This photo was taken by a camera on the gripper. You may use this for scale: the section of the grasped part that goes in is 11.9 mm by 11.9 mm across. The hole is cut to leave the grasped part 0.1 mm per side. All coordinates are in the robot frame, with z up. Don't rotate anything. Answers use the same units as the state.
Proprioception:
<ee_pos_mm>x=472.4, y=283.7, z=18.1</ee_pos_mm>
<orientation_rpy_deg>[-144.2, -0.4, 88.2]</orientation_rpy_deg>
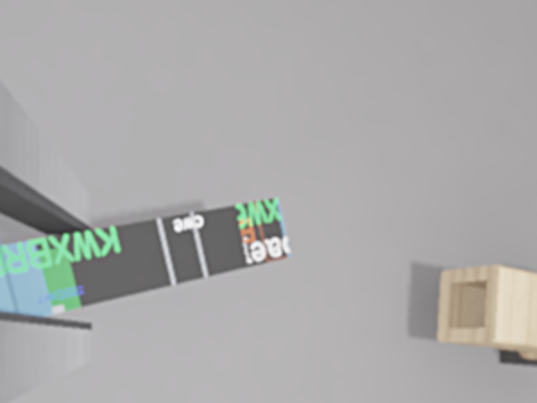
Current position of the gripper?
x=472.4, y=283.7, z=18.1
